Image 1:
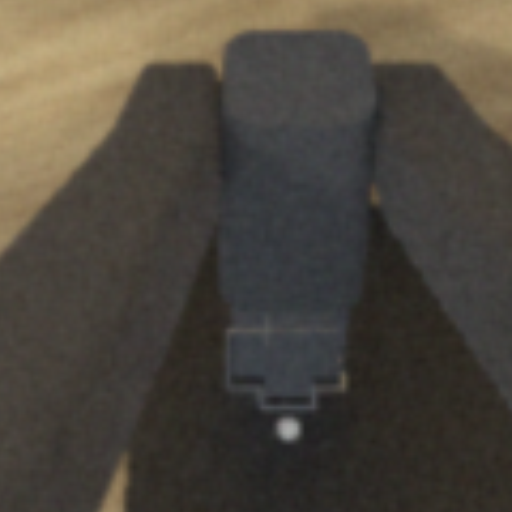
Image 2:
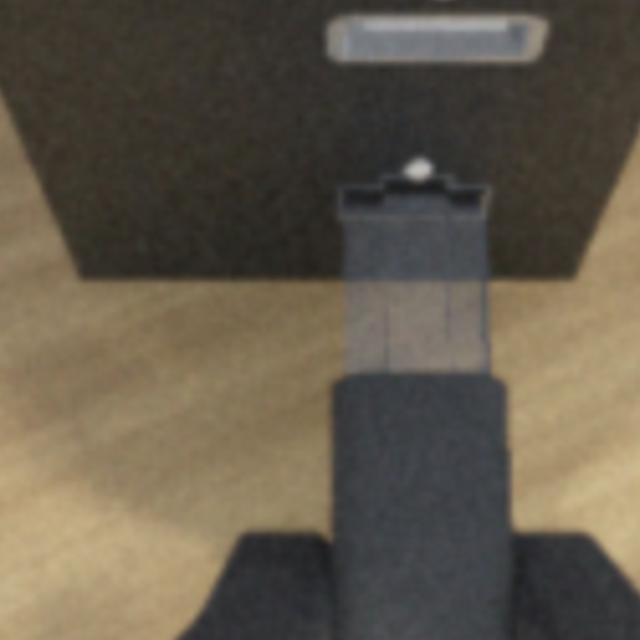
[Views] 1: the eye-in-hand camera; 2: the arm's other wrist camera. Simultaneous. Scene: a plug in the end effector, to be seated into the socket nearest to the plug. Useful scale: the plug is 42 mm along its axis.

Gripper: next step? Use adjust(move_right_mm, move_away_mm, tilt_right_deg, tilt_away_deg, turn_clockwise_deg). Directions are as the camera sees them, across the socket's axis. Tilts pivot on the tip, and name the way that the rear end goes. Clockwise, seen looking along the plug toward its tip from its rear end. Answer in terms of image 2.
adjust(0.0, 0.0, 0, 0, 0)
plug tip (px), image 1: (285, 351)
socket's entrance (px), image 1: (285, 358)
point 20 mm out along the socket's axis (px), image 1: (291, 238)
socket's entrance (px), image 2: (413, 203)
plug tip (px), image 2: (413, 218)
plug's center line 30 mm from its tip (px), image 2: (420, 574)
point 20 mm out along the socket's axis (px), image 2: (417, 434)
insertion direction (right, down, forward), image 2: [0.00, -0.95, 0.32]
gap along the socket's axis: 1.3 mm
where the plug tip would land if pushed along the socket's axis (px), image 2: (413, 203)
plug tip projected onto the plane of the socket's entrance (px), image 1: (285, 359)
